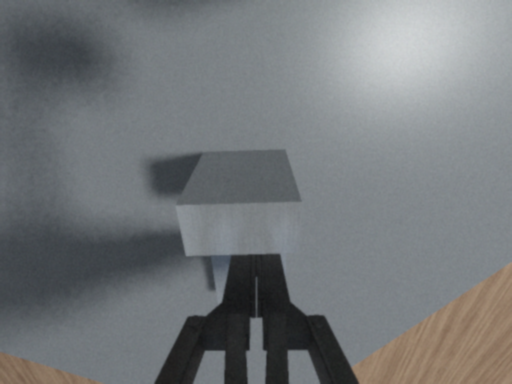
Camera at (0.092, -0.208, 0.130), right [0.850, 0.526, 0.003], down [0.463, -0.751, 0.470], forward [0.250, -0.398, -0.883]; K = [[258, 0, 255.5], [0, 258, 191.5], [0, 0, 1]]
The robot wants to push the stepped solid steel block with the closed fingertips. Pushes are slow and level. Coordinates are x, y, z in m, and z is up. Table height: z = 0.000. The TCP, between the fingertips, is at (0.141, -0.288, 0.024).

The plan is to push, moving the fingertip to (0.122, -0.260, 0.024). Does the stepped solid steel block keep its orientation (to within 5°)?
Yes.
